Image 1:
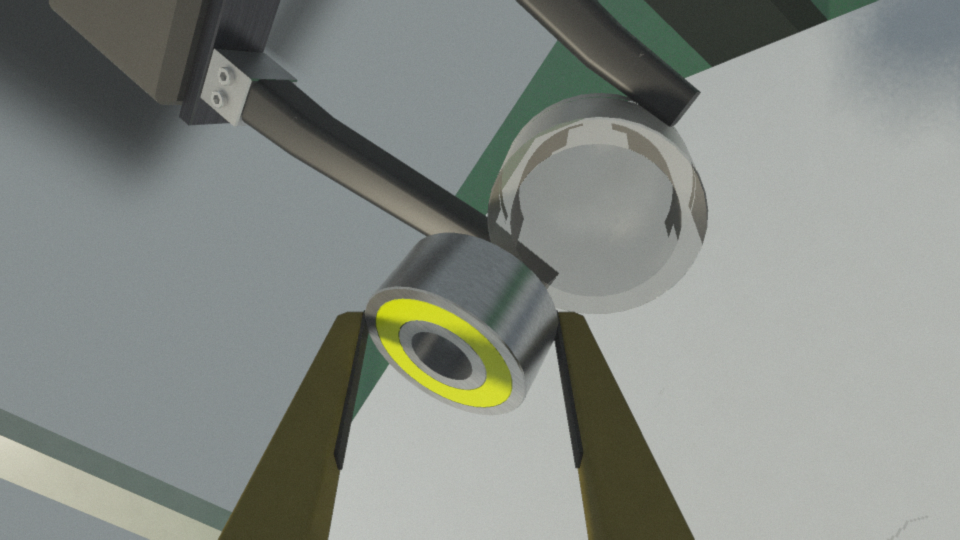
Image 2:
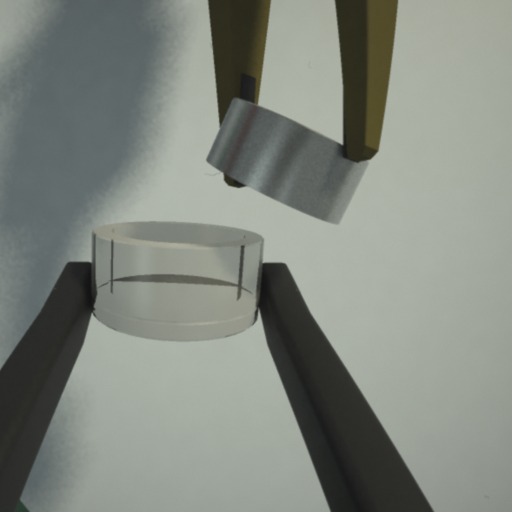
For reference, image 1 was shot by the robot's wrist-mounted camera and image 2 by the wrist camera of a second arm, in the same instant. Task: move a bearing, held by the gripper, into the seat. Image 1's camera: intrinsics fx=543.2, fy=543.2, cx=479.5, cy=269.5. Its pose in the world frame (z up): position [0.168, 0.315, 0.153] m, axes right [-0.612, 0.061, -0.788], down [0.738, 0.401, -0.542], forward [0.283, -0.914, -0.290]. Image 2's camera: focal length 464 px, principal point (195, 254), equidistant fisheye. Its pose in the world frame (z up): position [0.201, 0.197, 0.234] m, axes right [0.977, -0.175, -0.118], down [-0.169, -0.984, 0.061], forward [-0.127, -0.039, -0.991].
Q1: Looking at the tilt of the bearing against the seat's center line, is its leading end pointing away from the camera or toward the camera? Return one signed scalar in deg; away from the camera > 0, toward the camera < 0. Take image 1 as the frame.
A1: -16
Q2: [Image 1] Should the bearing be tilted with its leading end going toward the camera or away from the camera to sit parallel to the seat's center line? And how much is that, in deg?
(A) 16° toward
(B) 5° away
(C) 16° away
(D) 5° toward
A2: C
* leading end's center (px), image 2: (273, 190)
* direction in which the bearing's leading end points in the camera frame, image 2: [-0.40, 0.87, 0.29]
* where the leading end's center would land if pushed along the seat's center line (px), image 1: (489, 269)
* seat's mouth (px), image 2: (178, 232)
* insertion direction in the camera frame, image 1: [0.18, -0.50, 0.85]
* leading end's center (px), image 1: (479, 299)
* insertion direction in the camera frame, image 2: [-0.05, 0.98, 0.19]
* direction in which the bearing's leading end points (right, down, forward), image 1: [0.45, -0.64, 0.62]
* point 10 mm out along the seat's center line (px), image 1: (592, 246)
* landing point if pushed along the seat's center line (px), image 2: (269, 244)
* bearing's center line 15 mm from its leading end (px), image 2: (298, 137)
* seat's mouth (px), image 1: (593, 226)
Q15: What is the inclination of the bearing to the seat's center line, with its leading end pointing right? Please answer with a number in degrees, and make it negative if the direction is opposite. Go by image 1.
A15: 15
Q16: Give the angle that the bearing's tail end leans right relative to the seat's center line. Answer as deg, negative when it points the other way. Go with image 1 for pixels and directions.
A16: -15
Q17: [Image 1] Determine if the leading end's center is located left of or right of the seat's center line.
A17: left
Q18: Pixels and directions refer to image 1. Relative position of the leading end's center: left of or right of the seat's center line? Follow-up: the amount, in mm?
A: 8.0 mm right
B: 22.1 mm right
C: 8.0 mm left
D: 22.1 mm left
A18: D
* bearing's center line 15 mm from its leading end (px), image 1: (446, 348)
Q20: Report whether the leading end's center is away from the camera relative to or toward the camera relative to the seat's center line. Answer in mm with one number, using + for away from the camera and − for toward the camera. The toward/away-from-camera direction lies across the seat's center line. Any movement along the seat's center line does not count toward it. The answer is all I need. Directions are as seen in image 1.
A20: 16.7
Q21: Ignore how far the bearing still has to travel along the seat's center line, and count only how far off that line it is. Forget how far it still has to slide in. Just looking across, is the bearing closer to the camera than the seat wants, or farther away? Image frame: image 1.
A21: farther away
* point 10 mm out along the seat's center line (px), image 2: (180, 197)
